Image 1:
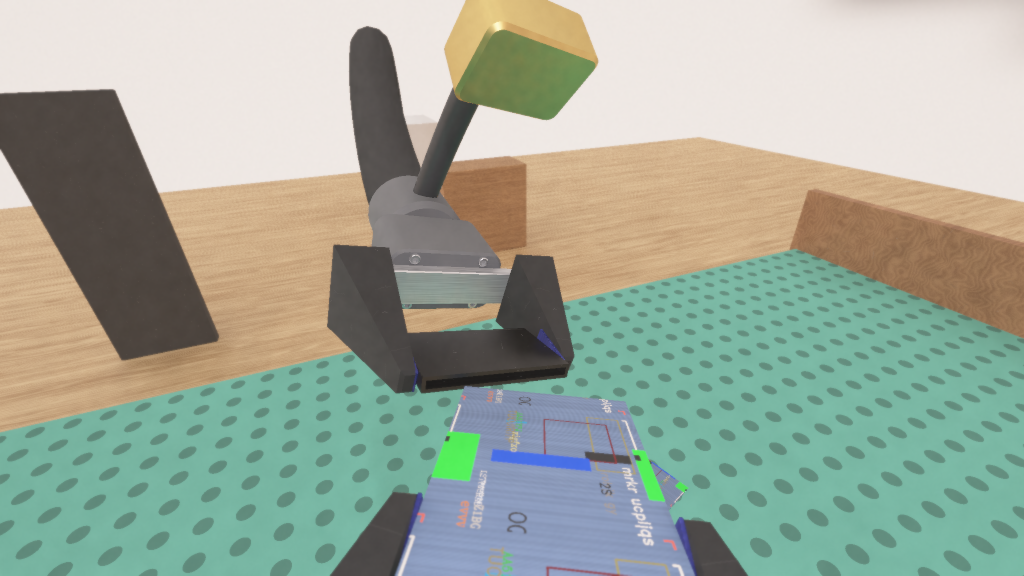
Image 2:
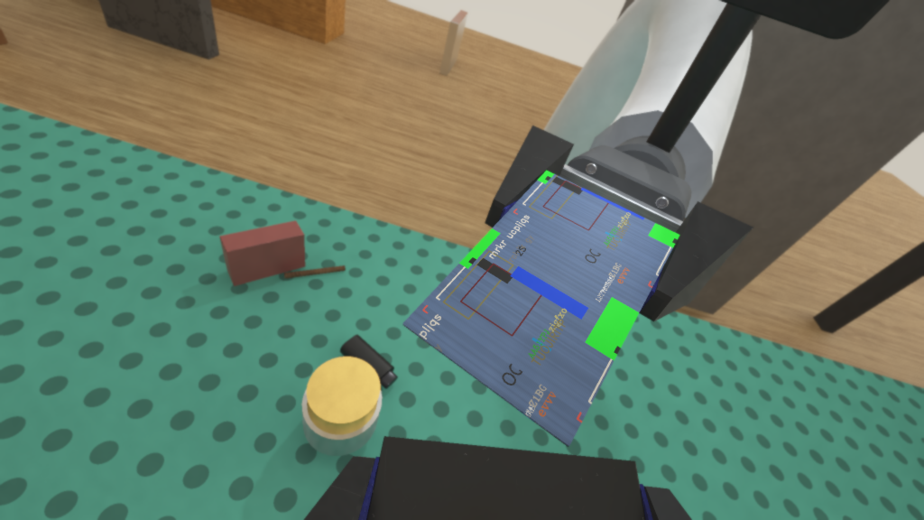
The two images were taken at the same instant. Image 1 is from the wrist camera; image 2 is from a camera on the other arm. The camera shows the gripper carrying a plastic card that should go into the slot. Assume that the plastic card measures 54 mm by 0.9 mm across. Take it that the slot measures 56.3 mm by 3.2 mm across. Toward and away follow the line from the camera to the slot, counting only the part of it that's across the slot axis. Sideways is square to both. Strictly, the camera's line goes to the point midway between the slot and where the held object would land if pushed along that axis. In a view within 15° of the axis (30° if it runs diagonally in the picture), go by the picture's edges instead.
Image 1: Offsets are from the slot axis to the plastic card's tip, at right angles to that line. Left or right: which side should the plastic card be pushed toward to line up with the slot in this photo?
left
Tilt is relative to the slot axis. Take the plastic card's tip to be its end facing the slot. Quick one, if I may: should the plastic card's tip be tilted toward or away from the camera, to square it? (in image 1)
Toward
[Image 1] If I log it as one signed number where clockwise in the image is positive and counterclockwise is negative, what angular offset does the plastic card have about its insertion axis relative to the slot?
-4°
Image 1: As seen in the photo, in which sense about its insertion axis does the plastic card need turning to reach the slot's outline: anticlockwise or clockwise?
clockwise
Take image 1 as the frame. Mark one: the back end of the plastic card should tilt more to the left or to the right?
right
